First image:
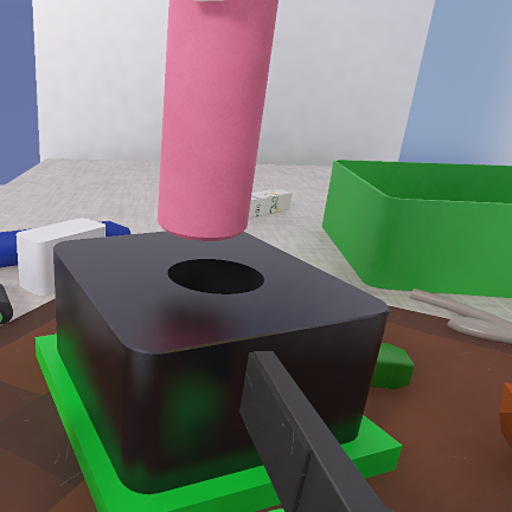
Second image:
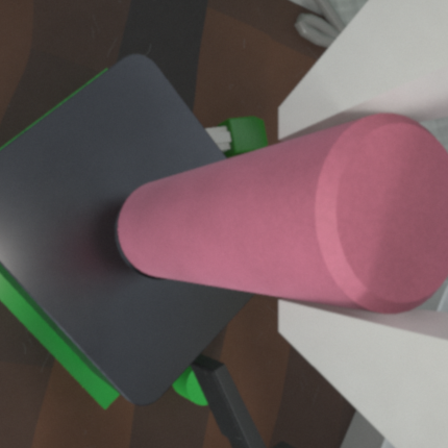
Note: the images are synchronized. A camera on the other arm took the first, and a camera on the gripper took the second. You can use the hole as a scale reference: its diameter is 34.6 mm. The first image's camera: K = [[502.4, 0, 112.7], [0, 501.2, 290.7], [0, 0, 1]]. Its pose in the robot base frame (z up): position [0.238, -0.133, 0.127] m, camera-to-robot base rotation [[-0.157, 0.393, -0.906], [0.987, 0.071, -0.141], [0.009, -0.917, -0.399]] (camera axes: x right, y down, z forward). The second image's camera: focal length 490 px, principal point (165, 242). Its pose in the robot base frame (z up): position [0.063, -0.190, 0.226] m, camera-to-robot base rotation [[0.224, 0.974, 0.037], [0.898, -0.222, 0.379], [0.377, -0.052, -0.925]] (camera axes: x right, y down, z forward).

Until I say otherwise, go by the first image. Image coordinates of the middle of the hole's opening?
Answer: (215, 275)
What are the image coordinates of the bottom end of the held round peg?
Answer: (201, 227)
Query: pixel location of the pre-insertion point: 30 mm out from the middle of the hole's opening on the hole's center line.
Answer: (223, 192)
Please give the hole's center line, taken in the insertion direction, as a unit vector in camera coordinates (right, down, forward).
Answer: [-0.01, 0.92, 0.40]
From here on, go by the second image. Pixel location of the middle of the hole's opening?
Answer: (160, 232)
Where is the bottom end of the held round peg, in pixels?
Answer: (161, 229)
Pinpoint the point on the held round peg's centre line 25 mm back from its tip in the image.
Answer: (196, 226)
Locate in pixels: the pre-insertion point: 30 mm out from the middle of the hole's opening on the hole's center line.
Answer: (196, 225)
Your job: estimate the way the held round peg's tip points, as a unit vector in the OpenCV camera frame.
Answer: [-0.40, 0.00, 0.92]
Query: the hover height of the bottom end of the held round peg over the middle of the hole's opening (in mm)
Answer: 17
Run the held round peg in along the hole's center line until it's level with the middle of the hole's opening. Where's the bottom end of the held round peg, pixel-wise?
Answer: (143, 232)
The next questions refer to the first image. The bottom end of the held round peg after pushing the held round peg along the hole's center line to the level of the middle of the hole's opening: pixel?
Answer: (197, 272)
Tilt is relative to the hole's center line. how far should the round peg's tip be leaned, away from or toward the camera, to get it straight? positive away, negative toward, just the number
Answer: -3.2°
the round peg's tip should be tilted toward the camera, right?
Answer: yes
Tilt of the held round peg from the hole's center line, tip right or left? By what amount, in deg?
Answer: 0.8 degrees left
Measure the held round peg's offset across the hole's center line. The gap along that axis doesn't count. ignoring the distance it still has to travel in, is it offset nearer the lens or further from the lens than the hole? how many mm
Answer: further from the lens, 1 mm
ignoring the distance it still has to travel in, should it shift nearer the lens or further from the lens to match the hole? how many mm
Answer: nearer the lens, 1 mm
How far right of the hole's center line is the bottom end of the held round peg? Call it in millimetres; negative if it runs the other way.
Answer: -6
